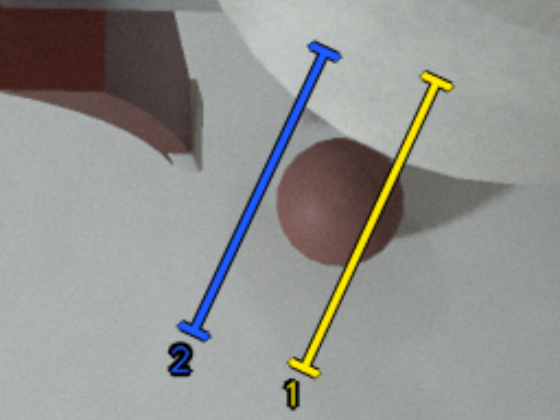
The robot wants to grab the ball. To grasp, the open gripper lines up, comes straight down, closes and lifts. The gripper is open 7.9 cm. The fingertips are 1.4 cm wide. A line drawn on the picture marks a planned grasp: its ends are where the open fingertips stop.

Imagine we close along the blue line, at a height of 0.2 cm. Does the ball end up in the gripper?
No
